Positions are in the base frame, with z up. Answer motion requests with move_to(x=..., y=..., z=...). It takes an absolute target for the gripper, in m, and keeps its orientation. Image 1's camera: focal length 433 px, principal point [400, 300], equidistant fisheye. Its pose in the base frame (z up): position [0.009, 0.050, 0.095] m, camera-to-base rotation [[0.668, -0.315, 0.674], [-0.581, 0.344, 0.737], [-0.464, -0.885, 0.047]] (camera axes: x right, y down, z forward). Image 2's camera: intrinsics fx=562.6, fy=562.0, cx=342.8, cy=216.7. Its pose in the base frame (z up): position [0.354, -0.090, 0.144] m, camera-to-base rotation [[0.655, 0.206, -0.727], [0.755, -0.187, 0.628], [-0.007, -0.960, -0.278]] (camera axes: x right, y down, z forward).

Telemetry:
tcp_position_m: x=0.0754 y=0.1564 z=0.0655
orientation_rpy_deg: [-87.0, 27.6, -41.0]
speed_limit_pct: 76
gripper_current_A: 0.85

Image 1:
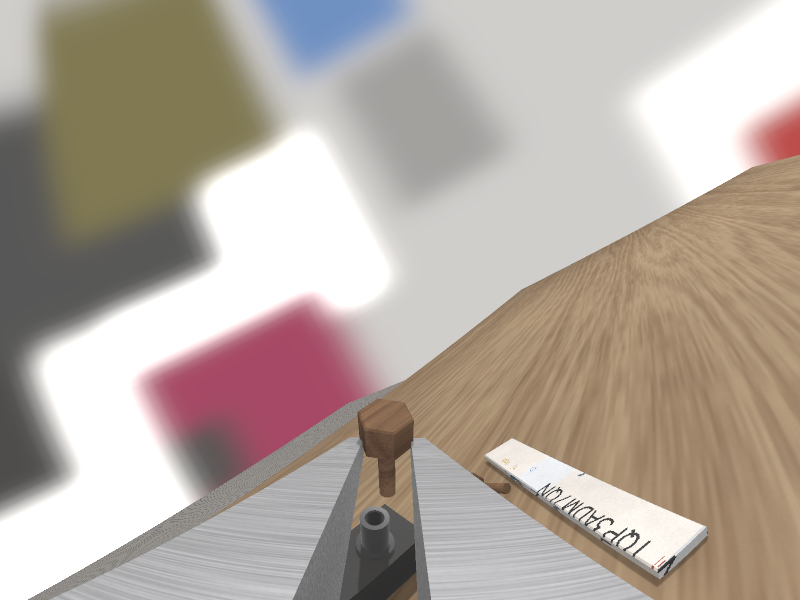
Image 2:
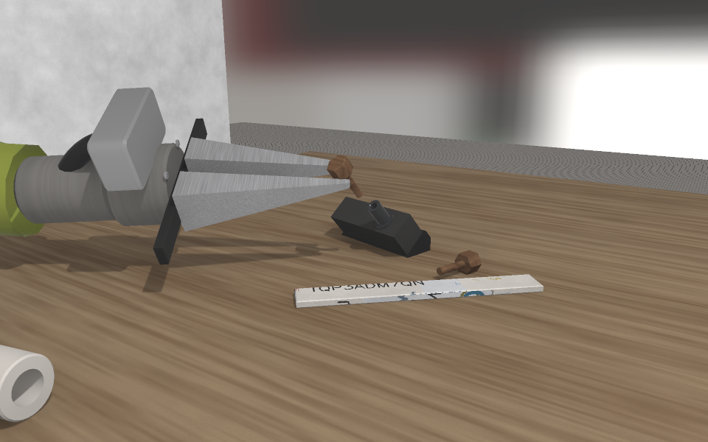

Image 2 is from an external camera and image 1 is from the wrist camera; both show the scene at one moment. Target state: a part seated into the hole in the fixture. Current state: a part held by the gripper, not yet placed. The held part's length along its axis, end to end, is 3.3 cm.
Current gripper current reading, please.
0.85 A
